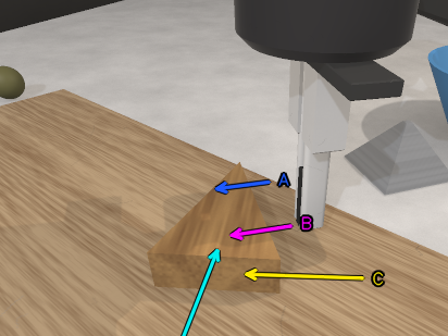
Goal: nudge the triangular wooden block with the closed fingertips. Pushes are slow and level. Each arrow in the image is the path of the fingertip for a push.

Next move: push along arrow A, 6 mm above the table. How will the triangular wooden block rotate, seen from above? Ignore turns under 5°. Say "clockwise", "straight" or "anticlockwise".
anticlockwise
